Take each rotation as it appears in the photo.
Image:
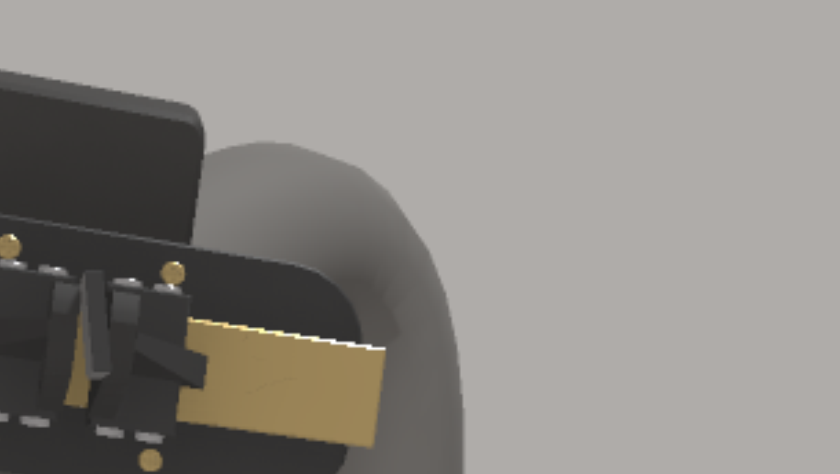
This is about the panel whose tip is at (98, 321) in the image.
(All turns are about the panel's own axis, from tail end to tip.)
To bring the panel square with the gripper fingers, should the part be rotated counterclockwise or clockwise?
clockwise
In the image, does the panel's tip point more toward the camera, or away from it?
toward
